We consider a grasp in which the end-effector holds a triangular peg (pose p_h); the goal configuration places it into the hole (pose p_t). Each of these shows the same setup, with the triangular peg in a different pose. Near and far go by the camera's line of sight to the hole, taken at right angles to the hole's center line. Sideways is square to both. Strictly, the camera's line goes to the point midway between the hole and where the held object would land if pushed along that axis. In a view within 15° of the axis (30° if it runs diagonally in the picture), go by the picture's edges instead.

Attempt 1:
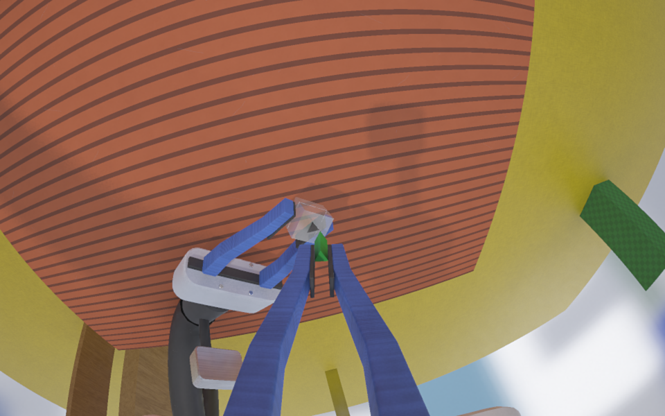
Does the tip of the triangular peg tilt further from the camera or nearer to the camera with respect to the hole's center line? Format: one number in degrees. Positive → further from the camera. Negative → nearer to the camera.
16.4
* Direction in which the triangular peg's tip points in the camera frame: [-0.03, -0.35, 0.94]

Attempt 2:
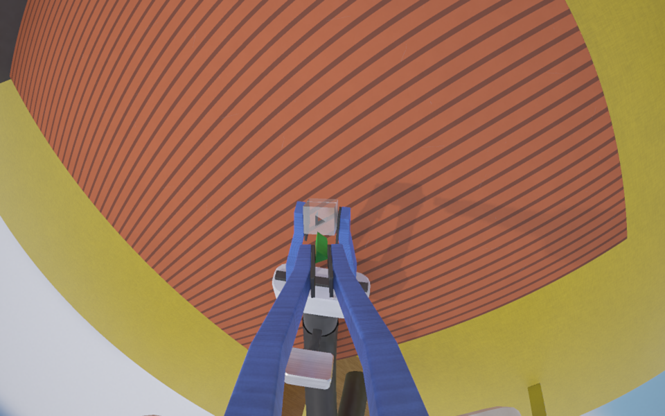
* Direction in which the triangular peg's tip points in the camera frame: [-0.03, -0.35, 0.94]

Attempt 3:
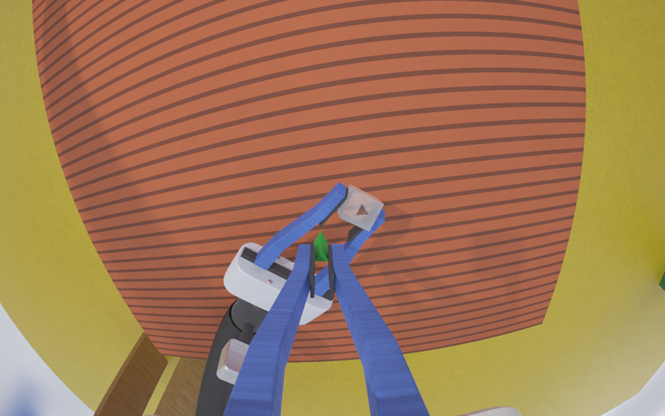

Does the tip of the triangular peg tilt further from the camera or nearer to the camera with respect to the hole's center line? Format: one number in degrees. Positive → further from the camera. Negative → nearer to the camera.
-3.6
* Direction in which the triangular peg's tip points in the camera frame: [-0.05, -0.33, 0.94]

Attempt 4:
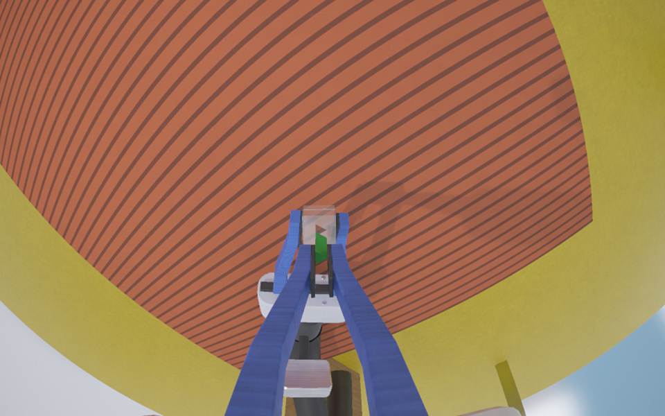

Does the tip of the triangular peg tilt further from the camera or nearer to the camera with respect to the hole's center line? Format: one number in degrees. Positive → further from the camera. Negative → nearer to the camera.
0.0
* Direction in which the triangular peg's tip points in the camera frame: [-0.03, -0.35, 0.94]

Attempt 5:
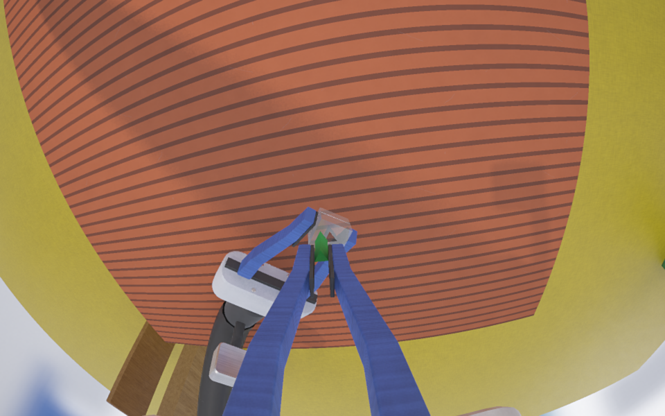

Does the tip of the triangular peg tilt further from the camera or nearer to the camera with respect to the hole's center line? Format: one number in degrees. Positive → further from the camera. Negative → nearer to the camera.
1.4
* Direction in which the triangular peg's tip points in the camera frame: [-0.03, -0.35, 0.94]

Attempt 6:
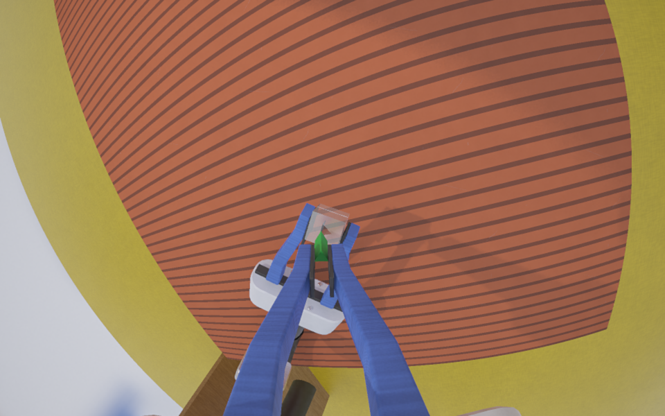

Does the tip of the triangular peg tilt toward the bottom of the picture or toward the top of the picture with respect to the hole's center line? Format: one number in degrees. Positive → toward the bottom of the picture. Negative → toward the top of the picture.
-4.6
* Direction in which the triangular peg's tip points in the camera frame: [-0.03, -0.35, 0.94]

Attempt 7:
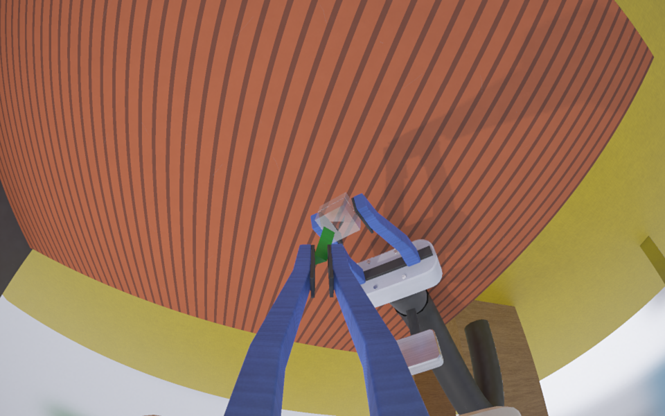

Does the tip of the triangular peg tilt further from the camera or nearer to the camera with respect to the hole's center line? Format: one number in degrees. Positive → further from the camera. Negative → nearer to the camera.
-7.0
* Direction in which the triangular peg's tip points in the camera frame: [0.19, -0.55, 0.81]

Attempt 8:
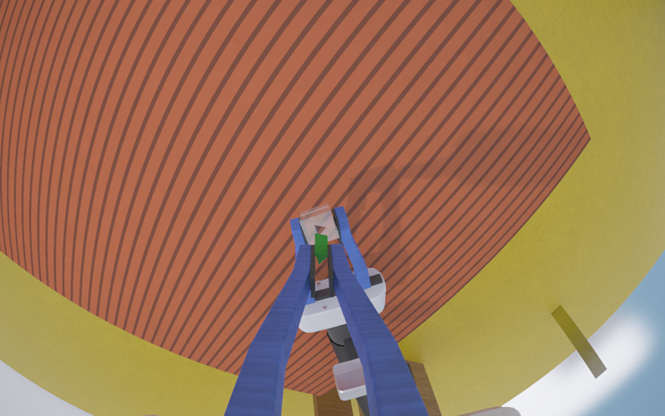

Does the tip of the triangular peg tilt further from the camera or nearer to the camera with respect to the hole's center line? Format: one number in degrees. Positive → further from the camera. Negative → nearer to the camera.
-2.7
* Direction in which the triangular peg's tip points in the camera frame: [-0.03, -0.35, 0.94]
